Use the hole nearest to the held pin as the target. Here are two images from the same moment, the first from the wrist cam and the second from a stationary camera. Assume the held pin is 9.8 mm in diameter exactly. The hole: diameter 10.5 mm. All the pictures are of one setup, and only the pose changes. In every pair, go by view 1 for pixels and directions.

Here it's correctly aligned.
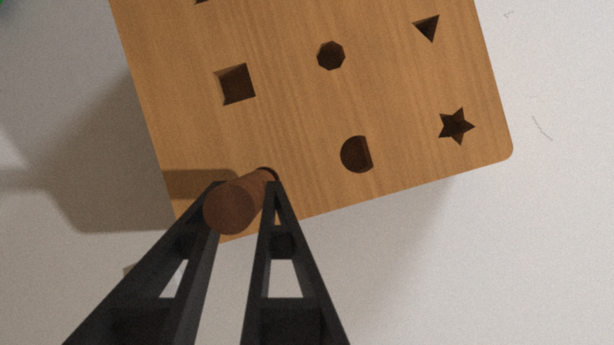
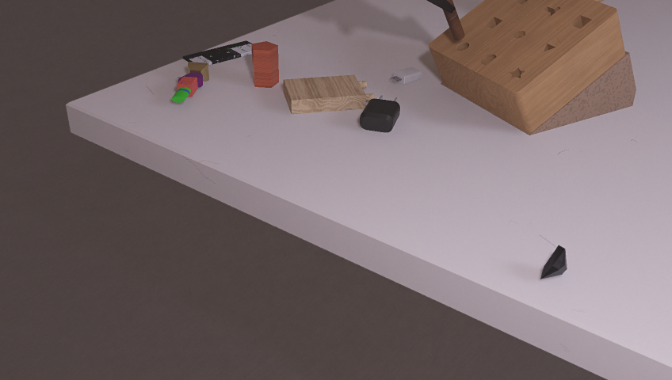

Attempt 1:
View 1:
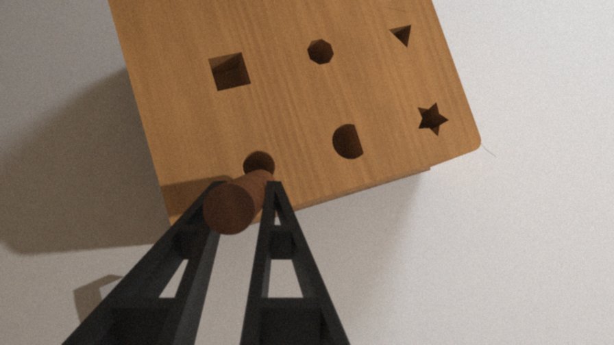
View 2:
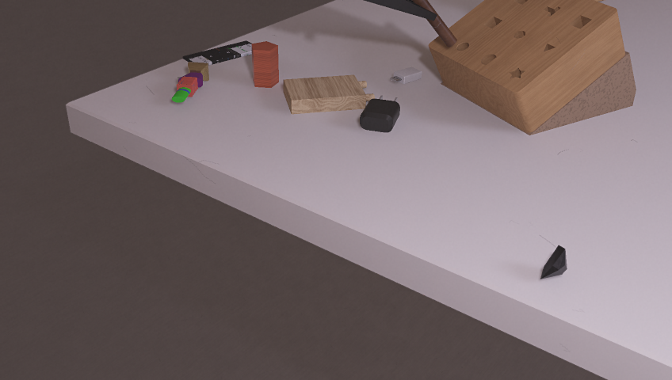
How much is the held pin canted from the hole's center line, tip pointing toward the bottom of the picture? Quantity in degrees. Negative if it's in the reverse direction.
-13
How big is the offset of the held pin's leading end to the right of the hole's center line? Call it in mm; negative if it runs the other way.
-0.2
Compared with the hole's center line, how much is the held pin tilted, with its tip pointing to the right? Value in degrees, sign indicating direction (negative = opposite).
12
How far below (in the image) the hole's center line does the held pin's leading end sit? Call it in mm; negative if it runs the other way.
7.3
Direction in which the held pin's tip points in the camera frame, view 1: [0.00, -0.05, 1.00]

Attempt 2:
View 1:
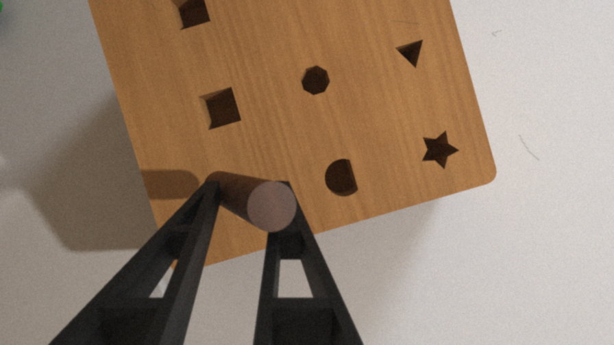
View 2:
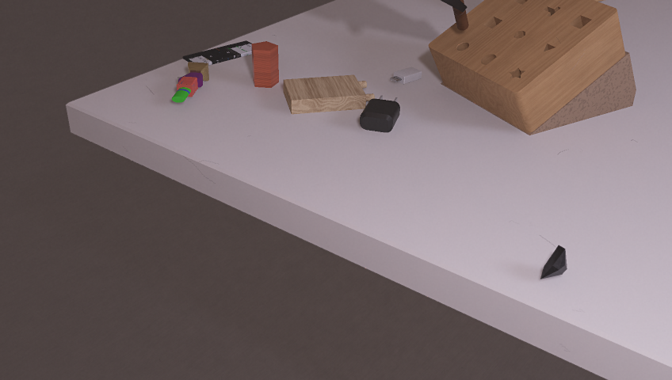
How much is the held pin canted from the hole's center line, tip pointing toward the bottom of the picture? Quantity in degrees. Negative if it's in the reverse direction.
0
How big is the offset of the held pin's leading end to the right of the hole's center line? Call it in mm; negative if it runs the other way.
-7.3
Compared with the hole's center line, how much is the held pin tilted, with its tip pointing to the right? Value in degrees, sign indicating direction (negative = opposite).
-21
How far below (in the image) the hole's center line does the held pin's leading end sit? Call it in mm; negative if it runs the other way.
-7.4
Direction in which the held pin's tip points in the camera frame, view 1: [-0.35, -0.04, 0.94]
